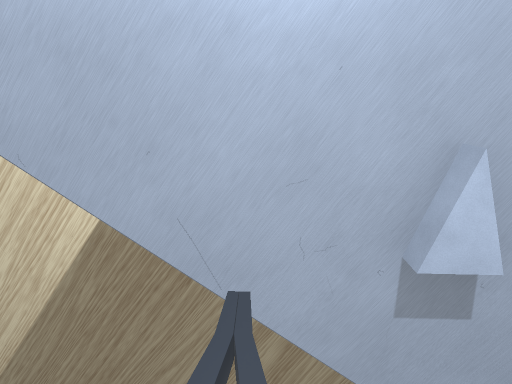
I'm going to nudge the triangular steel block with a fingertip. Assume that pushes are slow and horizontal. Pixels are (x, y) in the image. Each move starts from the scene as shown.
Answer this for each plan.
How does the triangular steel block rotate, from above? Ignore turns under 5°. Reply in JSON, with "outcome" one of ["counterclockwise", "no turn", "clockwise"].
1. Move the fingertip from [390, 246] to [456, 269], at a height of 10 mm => {"outcome": "counterclockwise"}
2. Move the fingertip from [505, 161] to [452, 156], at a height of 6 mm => {"outcome": "counterclockwise"}
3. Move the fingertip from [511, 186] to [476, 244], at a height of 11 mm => {"outcome": "clockwise"}
